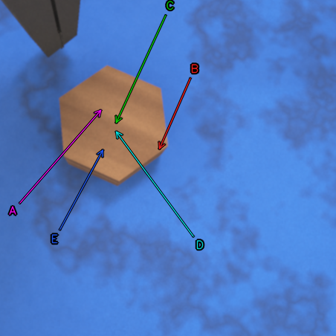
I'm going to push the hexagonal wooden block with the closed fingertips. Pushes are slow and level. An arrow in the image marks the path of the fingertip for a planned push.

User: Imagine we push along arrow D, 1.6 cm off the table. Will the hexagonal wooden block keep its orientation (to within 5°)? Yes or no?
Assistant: Yes
